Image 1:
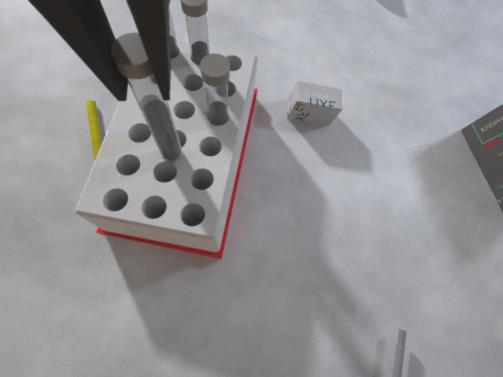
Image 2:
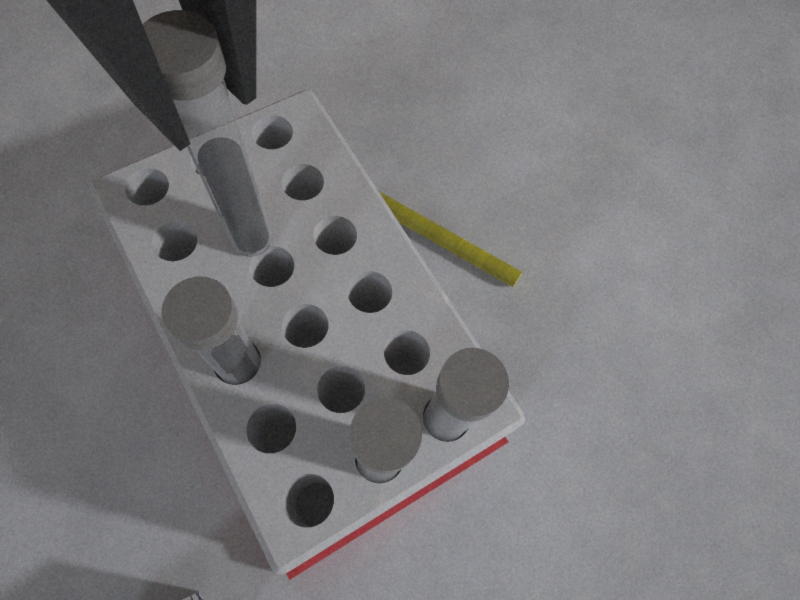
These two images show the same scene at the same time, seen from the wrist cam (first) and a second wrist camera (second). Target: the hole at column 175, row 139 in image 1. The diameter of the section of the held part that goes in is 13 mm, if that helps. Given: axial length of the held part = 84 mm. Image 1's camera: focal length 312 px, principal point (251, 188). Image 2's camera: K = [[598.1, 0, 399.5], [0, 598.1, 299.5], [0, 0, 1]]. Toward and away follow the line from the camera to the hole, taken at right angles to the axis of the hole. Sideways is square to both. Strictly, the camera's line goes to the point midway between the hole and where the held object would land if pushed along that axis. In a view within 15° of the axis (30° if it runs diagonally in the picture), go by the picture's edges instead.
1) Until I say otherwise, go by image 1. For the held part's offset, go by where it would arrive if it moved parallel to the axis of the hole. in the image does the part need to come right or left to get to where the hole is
right
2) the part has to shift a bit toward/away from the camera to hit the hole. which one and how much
away, 10 mm
